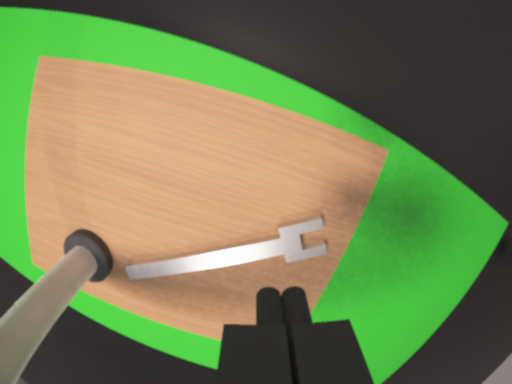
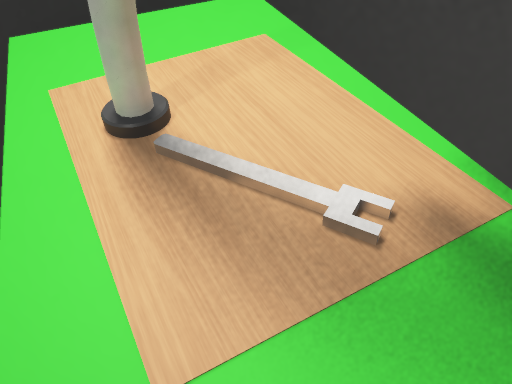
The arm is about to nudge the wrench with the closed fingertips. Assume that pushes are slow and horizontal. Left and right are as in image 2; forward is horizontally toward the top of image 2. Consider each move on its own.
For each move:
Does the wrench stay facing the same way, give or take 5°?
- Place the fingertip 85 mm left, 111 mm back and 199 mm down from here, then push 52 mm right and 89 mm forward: No.
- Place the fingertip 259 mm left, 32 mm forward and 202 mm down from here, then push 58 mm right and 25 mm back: Yes.
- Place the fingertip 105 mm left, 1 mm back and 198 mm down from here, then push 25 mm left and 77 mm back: No.
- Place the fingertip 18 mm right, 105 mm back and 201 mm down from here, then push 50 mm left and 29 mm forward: Yes.
